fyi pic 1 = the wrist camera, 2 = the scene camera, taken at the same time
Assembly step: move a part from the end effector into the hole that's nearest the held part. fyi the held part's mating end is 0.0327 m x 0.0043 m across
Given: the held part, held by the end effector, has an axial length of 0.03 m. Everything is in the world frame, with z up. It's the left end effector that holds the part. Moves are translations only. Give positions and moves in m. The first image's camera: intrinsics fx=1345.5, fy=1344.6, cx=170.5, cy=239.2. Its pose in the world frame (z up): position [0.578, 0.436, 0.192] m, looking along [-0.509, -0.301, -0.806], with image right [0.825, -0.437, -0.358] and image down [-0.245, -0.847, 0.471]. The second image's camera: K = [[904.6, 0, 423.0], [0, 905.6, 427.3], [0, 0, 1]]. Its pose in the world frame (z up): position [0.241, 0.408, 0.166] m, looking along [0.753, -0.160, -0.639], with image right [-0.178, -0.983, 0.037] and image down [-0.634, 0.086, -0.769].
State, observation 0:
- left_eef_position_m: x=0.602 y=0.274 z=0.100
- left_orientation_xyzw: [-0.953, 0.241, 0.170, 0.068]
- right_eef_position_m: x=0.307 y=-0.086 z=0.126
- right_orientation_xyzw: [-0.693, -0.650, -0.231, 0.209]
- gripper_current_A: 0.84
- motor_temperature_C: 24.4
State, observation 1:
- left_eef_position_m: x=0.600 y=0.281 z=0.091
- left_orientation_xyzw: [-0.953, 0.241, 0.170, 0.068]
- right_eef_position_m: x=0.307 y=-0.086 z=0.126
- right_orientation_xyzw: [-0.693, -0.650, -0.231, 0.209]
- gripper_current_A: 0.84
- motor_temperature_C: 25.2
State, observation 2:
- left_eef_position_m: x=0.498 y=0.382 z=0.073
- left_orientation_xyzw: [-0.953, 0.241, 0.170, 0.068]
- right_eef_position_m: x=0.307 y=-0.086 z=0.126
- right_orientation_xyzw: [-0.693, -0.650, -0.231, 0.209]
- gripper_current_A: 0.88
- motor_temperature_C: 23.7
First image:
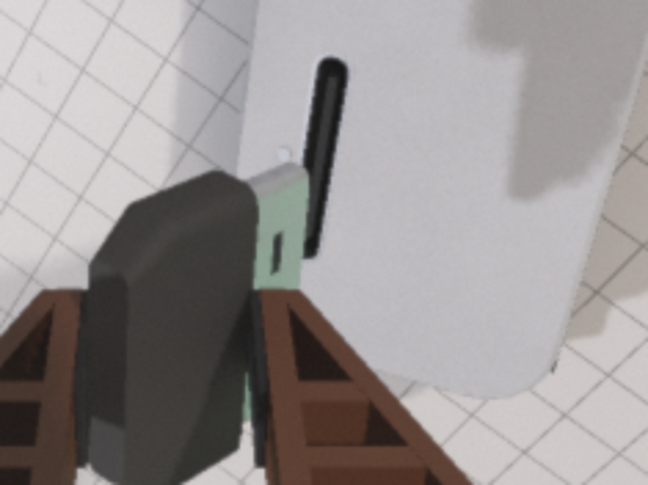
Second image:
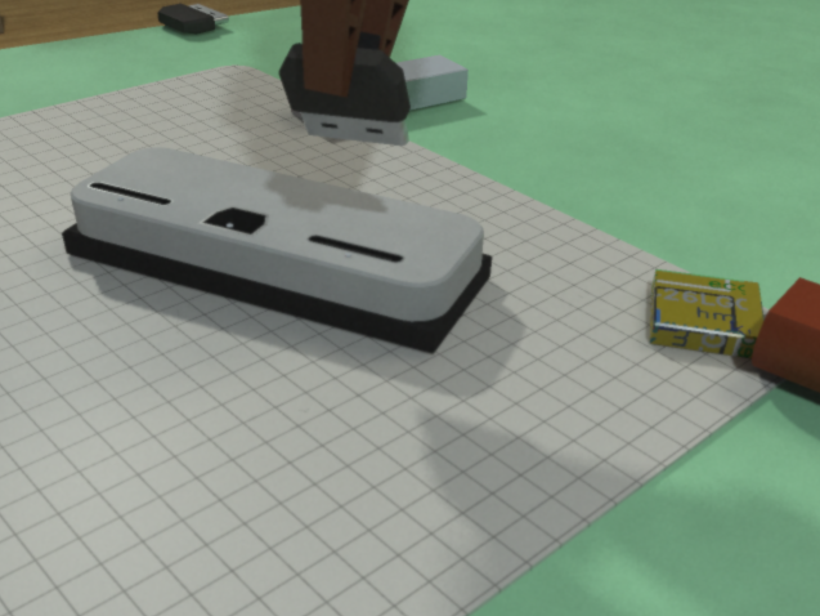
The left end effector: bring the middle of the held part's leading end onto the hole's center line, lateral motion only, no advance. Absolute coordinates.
x=0.493 y=0.384 z=0.073
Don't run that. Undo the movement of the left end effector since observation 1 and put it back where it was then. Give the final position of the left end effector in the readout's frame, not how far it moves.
x=0.600 y=0.281 z=0.091
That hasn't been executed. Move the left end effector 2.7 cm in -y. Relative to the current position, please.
x=0.000 y=-0.027 z=0.000
